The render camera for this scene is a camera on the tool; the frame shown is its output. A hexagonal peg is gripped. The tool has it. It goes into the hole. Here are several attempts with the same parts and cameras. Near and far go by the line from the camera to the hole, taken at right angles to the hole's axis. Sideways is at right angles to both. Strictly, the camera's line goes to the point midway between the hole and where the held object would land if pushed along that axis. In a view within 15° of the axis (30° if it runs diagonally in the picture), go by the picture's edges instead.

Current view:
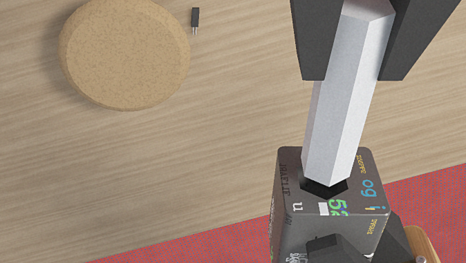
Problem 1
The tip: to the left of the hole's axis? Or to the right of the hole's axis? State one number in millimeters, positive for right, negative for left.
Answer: 0.0
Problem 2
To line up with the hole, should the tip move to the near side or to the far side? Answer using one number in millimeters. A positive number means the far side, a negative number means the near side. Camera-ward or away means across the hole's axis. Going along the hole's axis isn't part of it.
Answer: 0.0
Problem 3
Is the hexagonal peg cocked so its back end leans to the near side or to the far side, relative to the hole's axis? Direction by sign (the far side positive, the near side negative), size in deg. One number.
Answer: 0
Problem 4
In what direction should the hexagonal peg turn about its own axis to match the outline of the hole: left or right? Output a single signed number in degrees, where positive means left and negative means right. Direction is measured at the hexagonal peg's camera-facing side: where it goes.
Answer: 0
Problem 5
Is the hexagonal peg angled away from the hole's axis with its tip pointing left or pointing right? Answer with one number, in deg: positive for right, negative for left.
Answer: 0
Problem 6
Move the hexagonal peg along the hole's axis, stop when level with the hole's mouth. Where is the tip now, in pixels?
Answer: (322, 178)

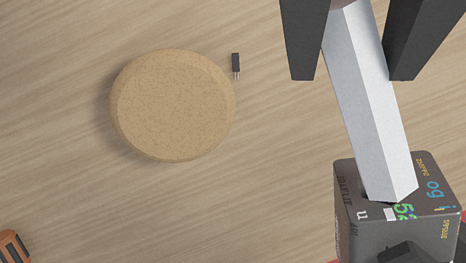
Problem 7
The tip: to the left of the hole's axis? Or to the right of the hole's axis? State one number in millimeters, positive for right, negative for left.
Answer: 2.1
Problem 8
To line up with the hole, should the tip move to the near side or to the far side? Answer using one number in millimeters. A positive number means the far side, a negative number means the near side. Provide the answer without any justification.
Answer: 8.4
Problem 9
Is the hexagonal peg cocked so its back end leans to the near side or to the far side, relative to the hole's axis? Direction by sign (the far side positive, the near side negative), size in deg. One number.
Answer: 6
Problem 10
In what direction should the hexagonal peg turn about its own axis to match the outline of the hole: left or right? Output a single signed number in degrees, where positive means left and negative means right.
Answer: 0
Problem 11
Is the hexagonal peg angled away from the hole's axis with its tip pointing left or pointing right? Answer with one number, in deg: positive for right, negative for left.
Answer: 15
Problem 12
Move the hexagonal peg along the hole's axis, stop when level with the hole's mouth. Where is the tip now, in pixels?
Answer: (388, 203)

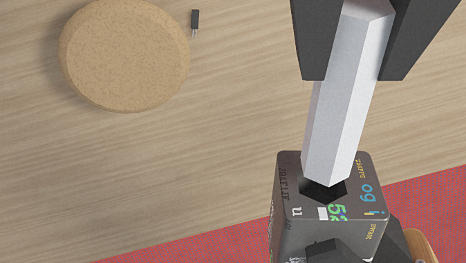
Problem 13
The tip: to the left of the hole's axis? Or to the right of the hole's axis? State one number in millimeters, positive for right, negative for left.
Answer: -0.3
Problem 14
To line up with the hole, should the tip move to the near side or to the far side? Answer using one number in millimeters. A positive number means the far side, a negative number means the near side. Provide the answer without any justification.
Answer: -0.7
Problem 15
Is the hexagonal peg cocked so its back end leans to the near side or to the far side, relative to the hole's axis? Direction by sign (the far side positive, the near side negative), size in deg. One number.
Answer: 0
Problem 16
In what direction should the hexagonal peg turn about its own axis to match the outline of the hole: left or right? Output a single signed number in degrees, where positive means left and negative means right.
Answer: 0
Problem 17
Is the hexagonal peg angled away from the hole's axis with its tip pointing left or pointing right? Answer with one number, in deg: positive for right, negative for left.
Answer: 0
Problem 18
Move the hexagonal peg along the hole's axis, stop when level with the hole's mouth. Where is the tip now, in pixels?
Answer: (320, 181)

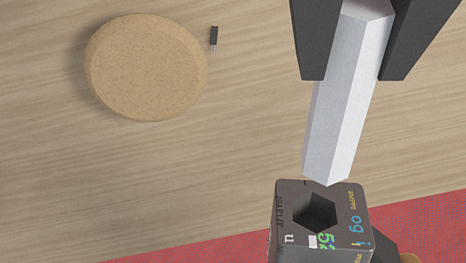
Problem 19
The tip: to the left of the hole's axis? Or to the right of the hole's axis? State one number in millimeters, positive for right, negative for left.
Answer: -0.2
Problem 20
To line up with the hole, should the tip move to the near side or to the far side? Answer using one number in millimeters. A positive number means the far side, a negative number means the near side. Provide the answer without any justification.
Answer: 0.5
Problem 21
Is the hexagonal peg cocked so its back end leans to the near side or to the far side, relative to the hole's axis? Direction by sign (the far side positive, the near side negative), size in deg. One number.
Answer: 0
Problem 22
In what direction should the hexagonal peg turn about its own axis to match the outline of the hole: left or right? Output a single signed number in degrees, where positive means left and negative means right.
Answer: 0
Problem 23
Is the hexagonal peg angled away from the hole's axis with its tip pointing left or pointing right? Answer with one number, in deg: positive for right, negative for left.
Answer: 0
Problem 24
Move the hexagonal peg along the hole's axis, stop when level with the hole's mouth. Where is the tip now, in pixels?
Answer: (313, 212)

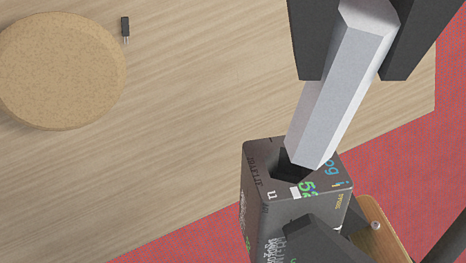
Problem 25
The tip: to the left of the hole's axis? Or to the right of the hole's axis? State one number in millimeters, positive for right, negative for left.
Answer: 6.0
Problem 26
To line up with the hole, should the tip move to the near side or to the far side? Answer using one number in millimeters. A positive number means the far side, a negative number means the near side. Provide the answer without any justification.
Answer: 2.1
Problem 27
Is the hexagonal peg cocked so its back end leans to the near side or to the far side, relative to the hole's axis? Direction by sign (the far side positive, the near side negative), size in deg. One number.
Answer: -8
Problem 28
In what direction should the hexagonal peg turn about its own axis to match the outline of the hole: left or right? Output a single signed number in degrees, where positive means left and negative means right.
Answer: 1
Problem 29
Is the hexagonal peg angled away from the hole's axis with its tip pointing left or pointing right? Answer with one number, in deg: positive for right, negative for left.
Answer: -8
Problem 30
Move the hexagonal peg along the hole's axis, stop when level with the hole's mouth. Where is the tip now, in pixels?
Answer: (303, 171)

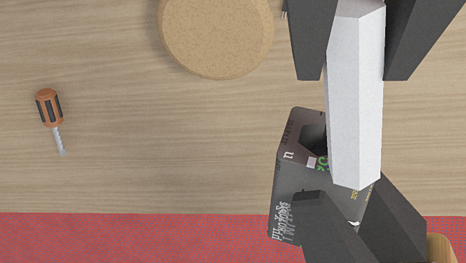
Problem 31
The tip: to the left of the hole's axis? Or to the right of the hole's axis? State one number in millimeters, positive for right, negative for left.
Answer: 13.4
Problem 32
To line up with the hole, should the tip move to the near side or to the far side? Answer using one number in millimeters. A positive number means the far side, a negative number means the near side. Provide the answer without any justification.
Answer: 15.9
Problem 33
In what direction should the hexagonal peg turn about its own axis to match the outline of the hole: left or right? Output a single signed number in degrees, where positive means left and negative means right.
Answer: 18
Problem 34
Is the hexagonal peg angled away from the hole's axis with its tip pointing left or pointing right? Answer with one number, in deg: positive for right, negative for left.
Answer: 11
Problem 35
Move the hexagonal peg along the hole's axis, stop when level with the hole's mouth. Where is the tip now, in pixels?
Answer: (351, 178)

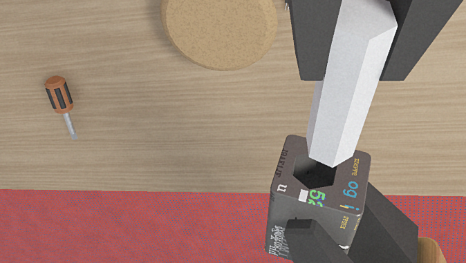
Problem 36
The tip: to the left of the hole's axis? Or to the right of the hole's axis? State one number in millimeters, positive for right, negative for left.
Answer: 3.4
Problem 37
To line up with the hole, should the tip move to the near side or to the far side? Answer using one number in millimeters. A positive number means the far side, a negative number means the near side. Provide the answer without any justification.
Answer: 4.0
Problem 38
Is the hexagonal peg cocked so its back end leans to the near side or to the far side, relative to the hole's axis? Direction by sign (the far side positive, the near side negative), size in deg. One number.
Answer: -8
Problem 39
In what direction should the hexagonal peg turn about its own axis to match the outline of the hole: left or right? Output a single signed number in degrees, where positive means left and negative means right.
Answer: 19
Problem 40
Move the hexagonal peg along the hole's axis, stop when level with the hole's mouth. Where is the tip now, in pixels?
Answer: (320, 180)
